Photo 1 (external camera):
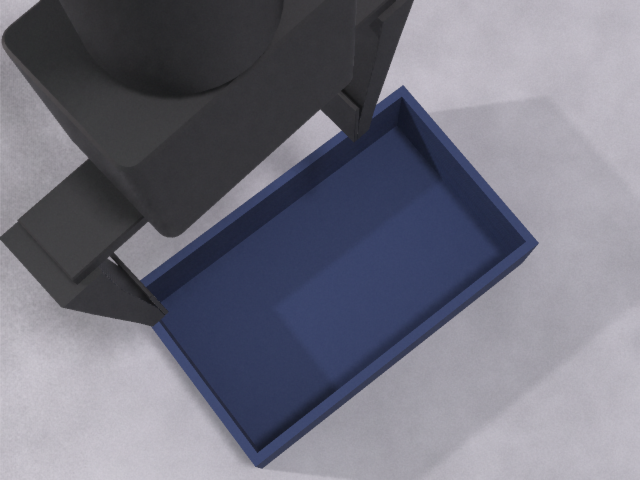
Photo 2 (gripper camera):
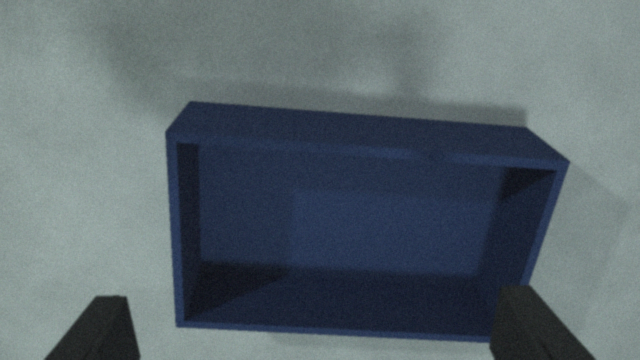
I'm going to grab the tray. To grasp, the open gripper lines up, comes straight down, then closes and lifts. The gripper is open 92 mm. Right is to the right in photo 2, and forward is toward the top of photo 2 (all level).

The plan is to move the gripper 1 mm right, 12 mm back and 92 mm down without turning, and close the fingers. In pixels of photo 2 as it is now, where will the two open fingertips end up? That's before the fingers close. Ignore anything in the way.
(209, 199) and (417, 195)

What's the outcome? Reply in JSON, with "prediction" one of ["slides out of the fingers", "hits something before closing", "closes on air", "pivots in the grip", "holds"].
{"prediction": "hits something before closing"}
